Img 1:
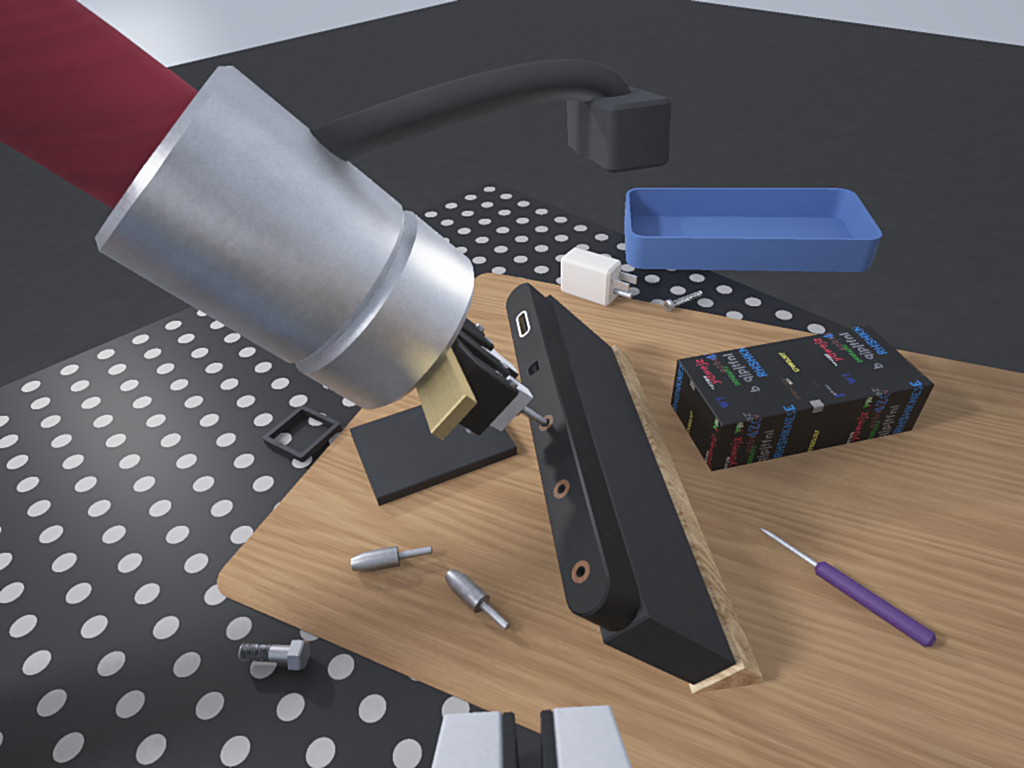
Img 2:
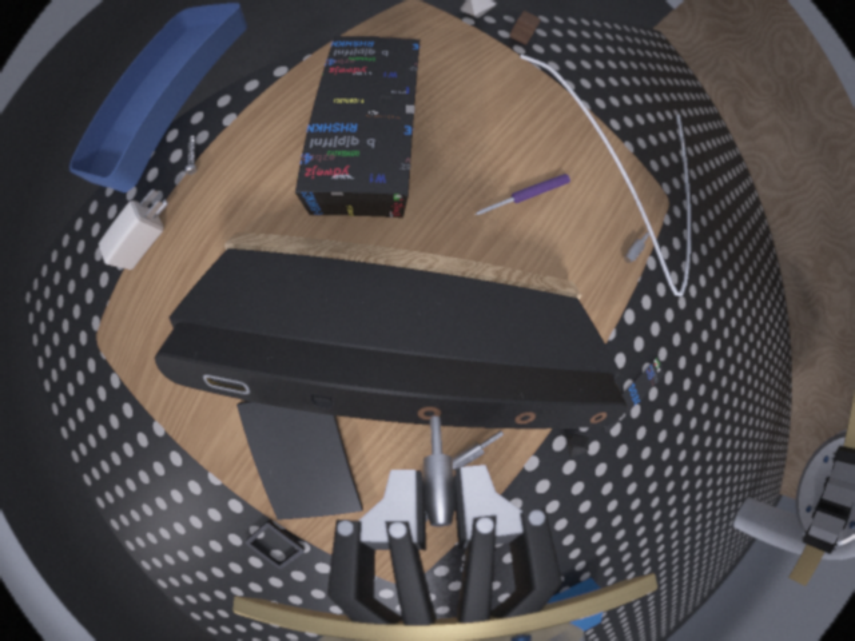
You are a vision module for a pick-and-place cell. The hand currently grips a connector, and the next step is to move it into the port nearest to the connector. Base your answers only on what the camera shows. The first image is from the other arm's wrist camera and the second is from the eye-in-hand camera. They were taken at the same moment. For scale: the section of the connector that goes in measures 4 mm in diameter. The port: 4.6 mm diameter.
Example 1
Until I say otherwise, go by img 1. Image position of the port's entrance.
[546, 422]
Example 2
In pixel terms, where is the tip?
[544, 423]
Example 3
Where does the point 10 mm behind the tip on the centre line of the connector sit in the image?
[530, 414]
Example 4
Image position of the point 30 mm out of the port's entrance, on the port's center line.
[503, 392]
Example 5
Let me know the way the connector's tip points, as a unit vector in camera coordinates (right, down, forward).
[0.70, 0.48, 0.53]
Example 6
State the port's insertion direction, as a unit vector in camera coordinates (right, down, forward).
[0.69, 0.50, 0.53]
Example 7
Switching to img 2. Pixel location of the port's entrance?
[429, 413]
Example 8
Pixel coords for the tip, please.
[435, 417]
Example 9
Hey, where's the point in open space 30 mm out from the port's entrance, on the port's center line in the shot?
[432, 485]
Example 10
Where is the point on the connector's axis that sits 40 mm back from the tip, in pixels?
[440, 518]
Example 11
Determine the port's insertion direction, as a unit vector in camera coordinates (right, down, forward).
[-0.04, -0.66, 0.75]
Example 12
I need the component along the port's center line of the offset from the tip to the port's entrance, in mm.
2.0 mm
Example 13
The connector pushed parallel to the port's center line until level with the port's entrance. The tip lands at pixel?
[434, 413]
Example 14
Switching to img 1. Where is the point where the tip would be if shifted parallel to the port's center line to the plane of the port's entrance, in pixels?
[547, 425]
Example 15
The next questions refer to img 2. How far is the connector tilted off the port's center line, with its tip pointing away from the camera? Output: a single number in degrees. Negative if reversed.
-1
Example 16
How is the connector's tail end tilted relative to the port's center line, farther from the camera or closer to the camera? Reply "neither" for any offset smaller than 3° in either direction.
neither
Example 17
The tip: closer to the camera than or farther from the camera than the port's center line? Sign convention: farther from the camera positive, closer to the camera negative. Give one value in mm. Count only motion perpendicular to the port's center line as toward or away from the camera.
0.1
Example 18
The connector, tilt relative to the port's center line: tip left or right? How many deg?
0°
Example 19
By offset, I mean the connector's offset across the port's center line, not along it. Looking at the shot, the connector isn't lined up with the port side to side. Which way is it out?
Right
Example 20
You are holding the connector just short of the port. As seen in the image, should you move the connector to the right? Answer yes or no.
No
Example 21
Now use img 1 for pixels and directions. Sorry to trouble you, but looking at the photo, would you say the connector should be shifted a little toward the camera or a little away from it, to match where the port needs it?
away
